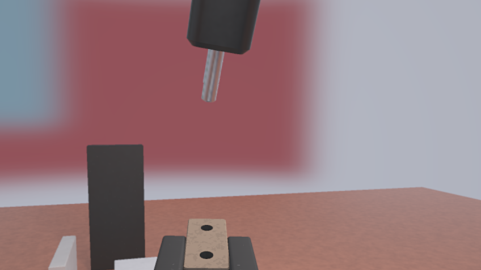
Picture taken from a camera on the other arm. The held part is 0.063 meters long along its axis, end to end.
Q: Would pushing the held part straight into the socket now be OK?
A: No. Swing the held part's back end 9° to the left and 7° further from the camera, pivoting on its tip. Then guide it straight in.
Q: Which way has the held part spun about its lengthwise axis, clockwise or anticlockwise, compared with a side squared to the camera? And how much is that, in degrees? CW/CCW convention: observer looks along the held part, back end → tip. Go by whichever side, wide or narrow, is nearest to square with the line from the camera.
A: 2° anticlockwise
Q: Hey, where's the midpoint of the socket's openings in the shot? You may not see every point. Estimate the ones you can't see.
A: (206, 240)
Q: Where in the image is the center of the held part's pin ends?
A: (208, 91)
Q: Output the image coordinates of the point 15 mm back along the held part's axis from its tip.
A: (216, 44)
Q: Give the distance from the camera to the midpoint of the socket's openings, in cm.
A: 14.2 cm
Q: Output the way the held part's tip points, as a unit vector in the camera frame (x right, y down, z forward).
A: [-0.17, 0.88, 0.44]
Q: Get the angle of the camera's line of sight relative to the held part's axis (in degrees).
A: 74
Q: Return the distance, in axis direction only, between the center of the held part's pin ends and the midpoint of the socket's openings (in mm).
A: 55.7
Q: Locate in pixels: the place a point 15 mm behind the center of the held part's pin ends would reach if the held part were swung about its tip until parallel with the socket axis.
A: (209, 43)
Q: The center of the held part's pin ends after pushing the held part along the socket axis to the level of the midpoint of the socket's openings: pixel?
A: (206, 240)
